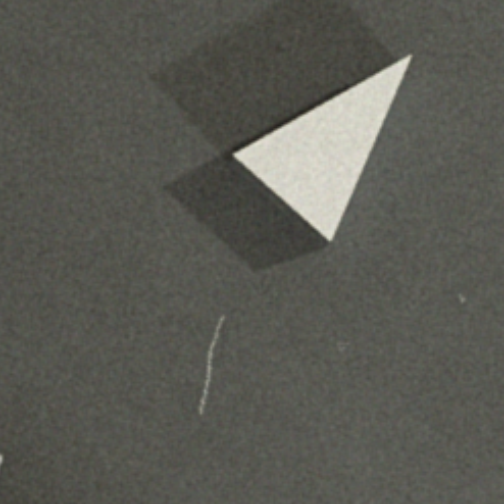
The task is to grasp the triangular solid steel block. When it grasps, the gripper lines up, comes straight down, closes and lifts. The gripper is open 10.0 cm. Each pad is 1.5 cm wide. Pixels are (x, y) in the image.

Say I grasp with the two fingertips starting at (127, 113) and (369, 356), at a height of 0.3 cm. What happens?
The fingers miss it, and close on air.
